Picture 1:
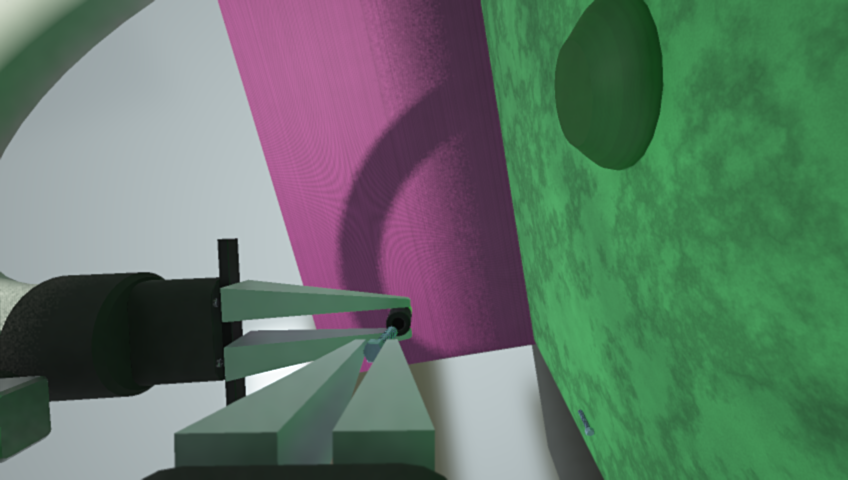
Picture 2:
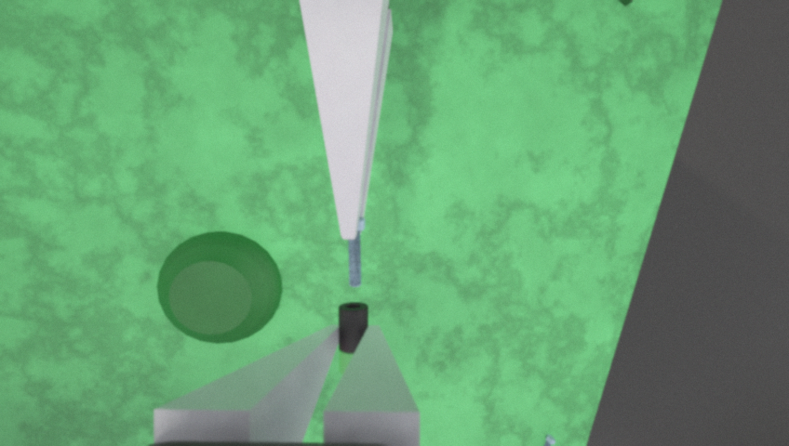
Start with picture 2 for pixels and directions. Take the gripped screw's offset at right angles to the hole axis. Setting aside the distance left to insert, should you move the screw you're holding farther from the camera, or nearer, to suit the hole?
Farther

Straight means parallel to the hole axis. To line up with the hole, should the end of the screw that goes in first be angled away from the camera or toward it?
toward

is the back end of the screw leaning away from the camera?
no

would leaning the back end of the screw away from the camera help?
yes

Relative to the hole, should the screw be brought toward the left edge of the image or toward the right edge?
It should be brought toward the left edge.

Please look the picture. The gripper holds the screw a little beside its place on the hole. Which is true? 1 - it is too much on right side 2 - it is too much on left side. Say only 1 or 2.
1

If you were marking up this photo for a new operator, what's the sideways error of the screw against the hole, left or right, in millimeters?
Right, 0.9 mm
